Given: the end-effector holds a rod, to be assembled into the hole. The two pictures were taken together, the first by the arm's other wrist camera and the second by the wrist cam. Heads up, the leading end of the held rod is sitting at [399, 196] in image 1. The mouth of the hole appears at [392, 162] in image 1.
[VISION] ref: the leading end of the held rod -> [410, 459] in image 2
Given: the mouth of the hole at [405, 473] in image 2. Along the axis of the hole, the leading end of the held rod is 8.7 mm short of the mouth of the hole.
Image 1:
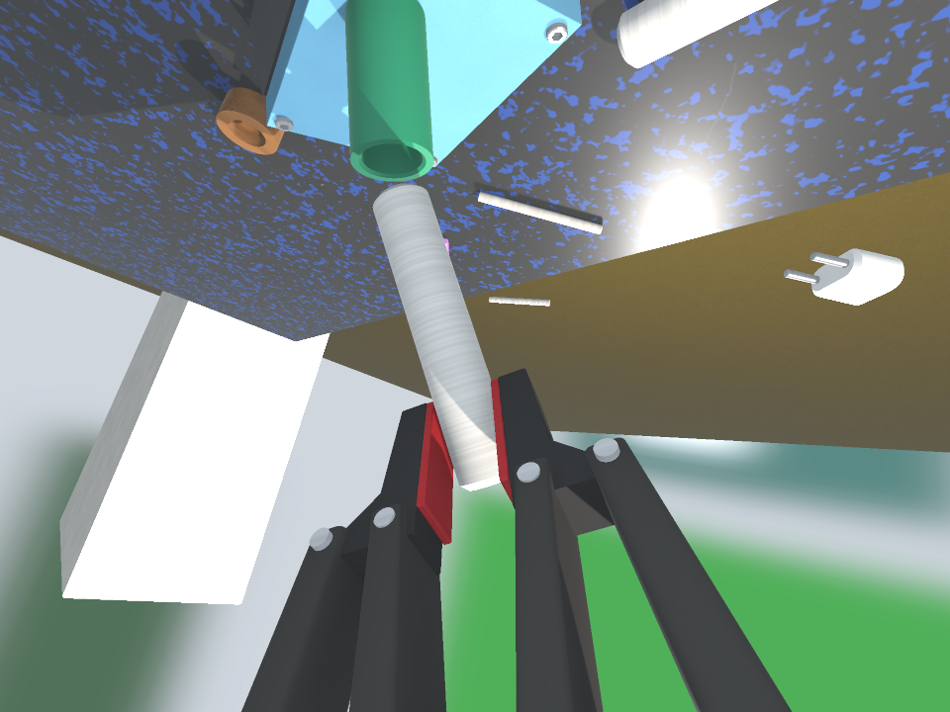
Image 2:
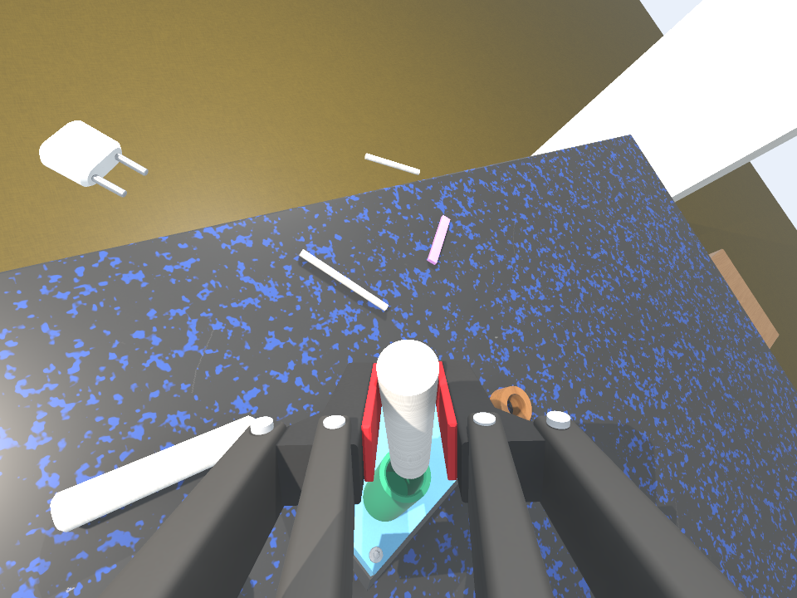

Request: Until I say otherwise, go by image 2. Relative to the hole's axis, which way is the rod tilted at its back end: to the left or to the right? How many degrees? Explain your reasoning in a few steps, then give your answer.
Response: Leading end at [410, 459]
50 mm back along its center line: [408, 414]
If it were straight, that would be at [447, 415]
The difference has a component of 37.4 px to the left
At about 2.9 px/mm, that's 37.4 / 2.9 = 12.9 mm
Its back end leans asin(12.9 / 50) = 15° that way, so its leading end points to the right
Final answer: Left, 15°
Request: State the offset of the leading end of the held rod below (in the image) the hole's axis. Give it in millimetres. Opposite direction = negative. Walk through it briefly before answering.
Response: Leading end at [410, 459], hole at [405, 473]
Gap along the axis ≈ 8.7 mm
Pushed straight in, it lands at [405, 465]
Its miss has a component of 8.5 px toward the top of the picture
Scale that way ≈ 2.37 px/mm
Offset = 8.5 / 2.37 = 3.6 mm
Final answer: -3.6
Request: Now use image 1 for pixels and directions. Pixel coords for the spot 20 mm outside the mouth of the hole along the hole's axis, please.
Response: [395, 229]
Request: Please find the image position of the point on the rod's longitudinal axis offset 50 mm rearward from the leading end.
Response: [451, 356]
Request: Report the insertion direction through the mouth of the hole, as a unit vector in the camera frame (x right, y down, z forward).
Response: [-0.06, -0.99, 0.11]
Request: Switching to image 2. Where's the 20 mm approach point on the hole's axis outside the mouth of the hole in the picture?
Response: [417, 460]
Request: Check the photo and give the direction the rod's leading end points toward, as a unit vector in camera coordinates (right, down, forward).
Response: [0.03, 0.61, 0.79]
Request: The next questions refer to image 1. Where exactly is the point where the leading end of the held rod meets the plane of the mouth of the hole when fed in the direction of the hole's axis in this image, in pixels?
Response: [397, 168]
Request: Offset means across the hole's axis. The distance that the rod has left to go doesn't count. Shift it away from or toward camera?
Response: Toward
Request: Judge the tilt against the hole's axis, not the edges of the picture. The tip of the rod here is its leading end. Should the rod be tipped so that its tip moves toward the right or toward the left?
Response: Its tip should move toward the right.
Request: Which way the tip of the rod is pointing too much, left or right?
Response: It points too much to the left.
